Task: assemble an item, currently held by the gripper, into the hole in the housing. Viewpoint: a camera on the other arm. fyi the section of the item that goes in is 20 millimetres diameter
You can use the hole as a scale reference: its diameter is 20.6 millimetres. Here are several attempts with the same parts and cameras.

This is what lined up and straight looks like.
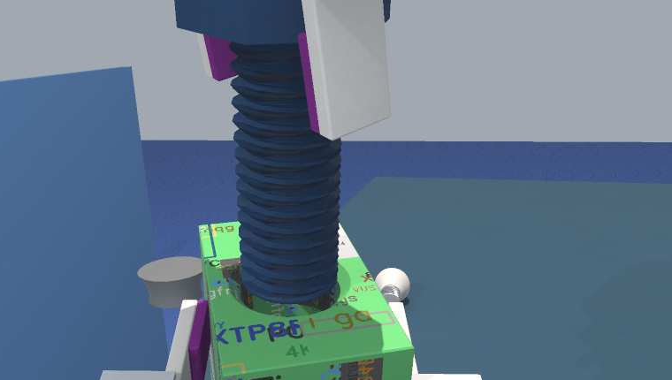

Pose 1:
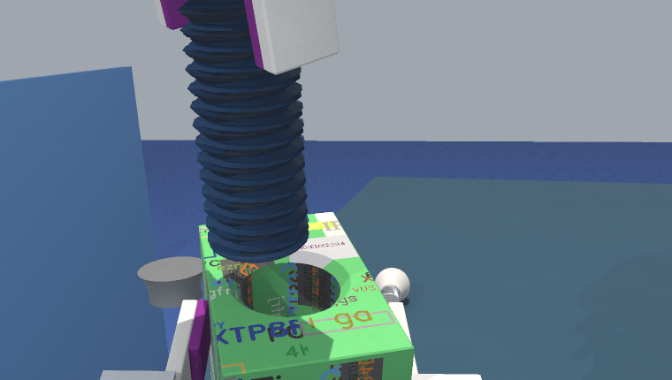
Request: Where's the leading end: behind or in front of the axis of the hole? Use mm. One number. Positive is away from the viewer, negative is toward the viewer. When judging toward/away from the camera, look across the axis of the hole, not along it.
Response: -1

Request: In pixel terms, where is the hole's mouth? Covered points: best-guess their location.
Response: (289, 280)

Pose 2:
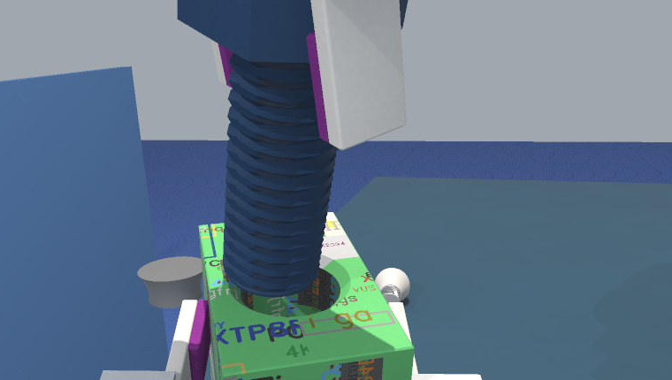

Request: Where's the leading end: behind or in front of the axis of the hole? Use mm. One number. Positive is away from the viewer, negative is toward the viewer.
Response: 2

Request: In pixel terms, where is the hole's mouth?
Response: (289, 280)

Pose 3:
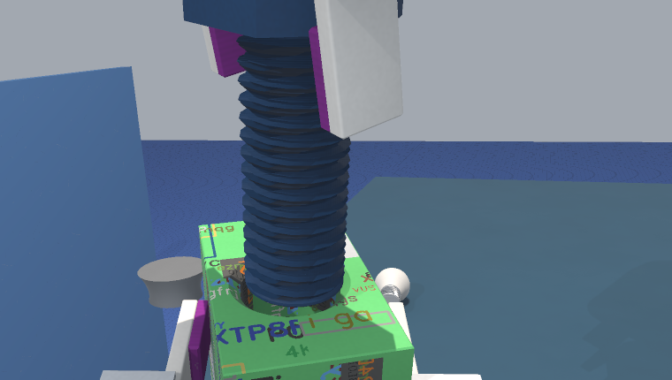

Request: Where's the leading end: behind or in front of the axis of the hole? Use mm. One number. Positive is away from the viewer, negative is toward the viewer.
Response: -3

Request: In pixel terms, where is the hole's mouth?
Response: (289, 280)

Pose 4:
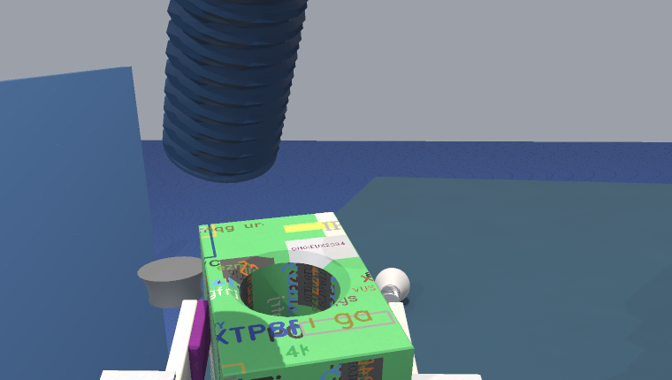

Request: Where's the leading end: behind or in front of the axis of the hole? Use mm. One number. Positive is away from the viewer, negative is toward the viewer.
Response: -6

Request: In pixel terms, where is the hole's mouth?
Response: (289, 280)

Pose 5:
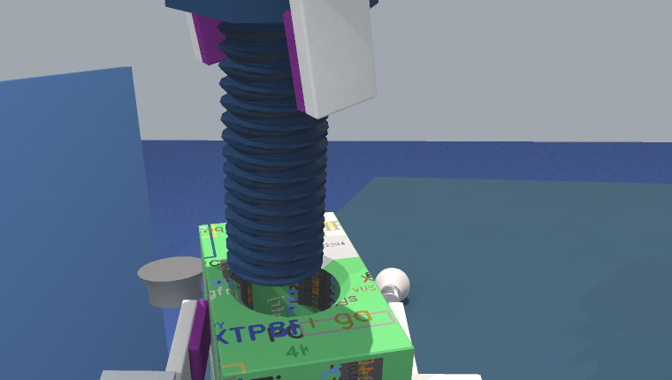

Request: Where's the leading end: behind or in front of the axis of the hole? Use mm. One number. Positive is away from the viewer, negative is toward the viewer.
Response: 2

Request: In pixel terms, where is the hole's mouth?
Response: (289, 280)

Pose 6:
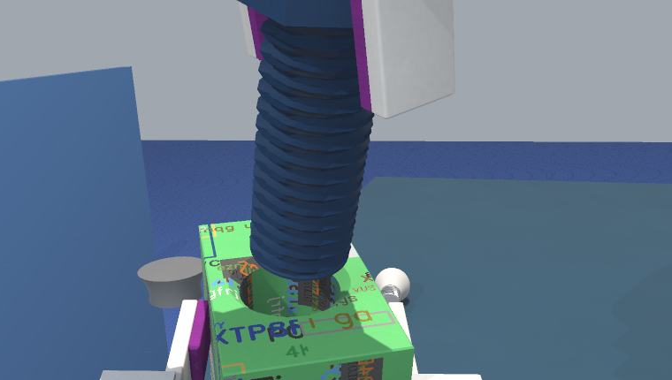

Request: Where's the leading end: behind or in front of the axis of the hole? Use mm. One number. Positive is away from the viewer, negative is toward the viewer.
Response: -2

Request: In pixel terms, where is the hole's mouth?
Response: (289, 280)

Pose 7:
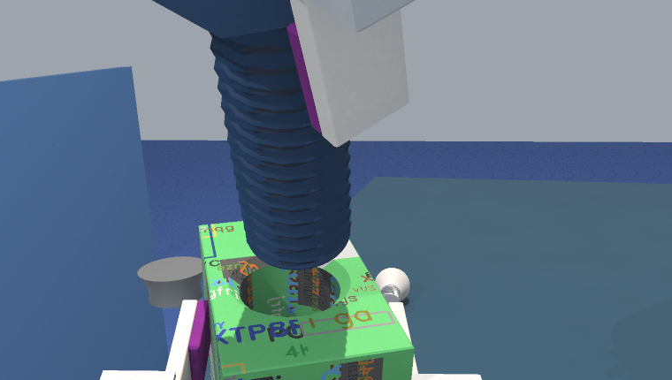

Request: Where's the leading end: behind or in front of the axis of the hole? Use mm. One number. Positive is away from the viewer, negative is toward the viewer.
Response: -5

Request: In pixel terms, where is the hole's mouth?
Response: (289, 280)
